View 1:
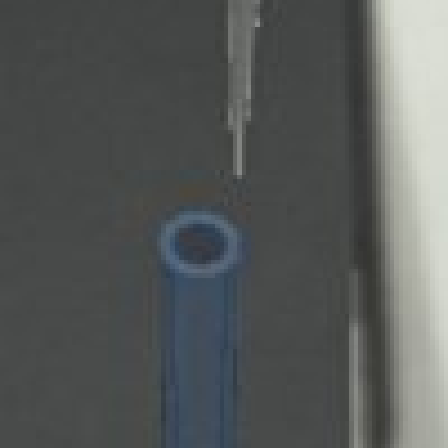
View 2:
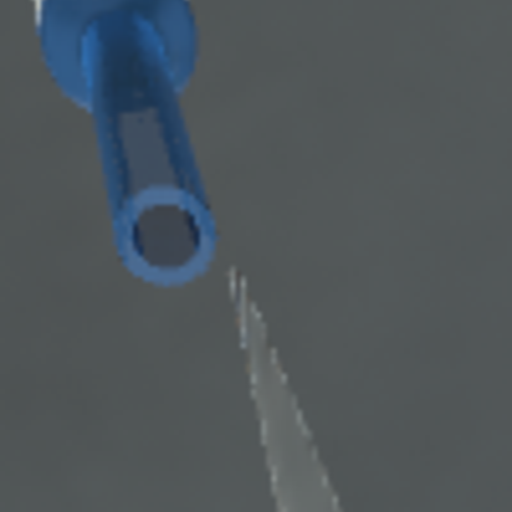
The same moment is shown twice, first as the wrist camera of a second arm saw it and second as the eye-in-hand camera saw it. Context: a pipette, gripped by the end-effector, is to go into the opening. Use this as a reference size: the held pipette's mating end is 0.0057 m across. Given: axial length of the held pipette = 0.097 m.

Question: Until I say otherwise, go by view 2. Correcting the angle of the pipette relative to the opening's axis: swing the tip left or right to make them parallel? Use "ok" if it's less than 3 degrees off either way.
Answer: ok
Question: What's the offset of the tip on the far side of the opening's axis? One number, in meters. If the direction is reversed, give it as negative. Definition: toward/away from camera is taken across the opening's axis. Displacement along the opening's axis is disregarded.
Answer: 0.0011
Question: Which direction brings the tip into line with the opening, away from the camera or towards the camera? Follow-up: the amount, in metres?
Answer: 0.0011 m towards
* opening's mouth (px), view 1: [199, 243]
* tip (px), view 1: [237, 173]
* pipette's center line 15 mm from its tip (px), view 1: [240, 86]
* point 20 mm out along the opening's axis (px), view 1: [200, 132]
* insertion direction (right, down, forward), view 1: [0.01, 0.78, 0.63]
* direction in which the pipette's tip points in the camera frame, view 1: [0.01, 0.78, 0.62]
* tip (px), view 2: [234, 273]
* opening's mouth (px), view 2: [166, 237]
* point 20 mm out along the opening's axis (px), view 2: [187, 327]
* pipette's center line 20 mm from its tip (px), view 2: [265, 371]
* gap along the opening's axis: 0.0092 m
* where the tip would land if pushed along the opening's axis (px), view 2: [222, 234]
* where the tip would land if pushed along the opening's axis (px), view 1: [236, 222]
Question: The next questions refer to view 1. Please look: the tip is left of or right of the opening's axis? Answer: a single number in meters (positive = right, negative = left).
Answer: 0.0046
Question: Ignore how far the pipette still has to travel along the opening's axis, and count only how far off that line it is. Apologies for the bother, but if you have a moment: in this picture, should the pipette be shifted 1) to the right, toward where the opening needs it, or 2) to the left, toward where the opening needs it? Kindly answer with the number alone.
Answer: 2
